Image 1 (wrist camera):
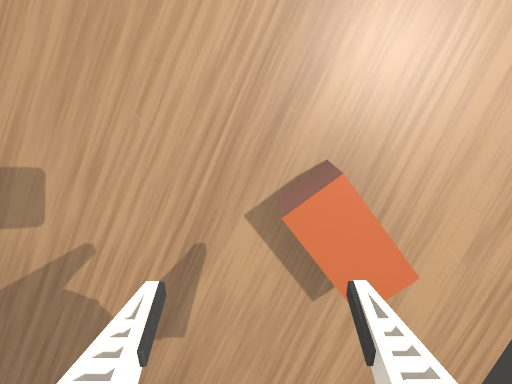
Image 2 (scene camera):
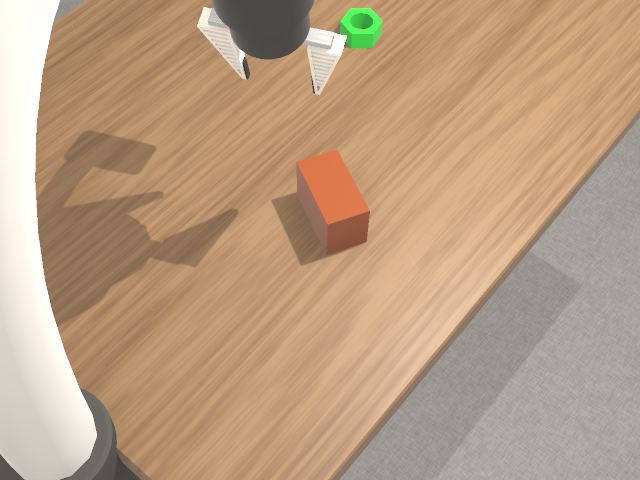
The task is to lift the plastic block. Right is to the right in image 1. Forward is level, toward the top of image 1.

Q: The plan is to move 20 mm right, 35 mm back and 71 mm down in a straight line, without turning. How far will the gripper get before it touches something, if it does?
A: All the way
